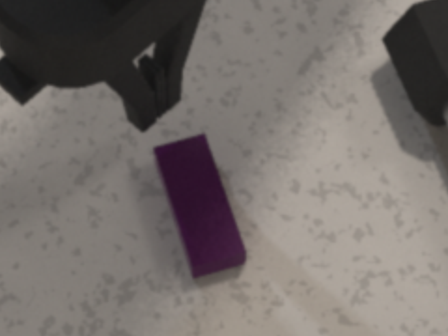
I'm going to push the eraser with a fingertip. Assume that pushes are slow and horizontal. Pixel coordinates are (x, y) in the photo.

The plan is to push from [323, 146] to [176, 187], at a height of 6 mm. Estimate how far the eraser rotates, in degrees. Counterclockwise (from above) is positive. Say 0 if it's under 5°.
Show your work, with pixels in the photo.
In the photo, it goes mostly left.
The center of mass is at [198, 205].
The push's line passes above the center of mass.
Pushing left, above the center of mass, turns it counterclockwise.
Answer: 49
